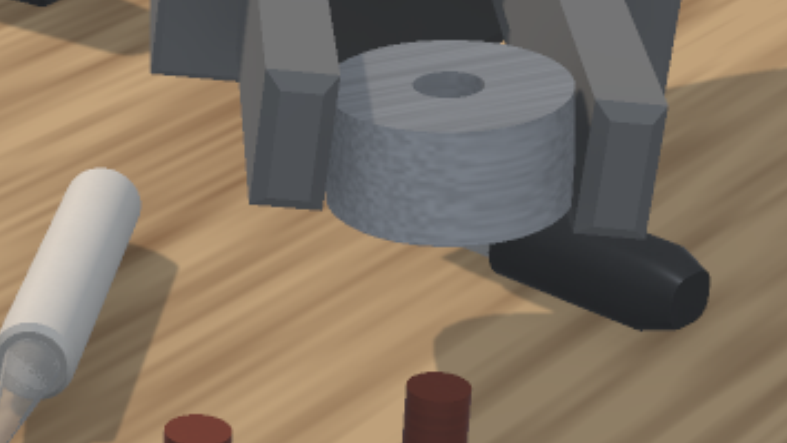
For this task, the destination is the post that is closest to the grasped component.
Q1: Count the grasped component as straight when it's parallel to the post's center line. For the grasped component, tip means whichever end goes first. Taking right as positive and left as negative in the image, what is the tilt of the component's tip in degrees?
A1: 4°
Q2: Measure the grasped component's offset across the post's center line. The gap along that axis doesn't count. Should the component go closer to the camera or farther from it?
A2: Farther
